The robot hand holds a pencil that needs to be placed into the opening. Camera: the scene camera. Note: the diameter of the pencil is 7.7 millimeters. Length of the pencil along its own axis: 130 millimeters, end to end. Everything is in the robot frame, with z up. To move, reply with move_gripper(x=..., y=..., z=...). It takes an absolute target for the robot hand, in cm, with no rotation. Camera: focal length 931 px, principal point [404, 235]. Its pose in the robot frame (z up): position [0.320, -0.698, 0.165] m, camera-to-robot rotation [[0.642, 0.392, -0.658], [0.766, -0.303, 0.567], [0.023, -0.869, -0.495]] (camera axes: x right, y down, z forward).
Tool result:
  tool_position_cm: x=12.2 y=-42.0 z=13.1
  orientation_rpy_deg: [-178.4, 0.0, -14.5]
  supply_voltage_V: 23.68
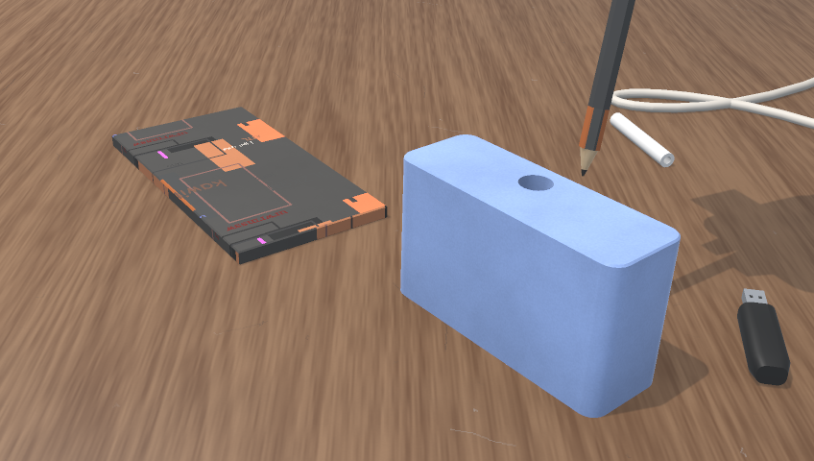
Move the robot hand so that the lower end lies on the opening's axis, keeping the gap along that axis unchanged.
move_gripper(x=11.1, y=-43.2, z=13.1)
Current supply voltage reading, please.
23.68 V
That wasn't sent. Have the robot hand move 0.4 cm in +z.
move_gripper(x=12.2, y=-42.0, z=13.5)
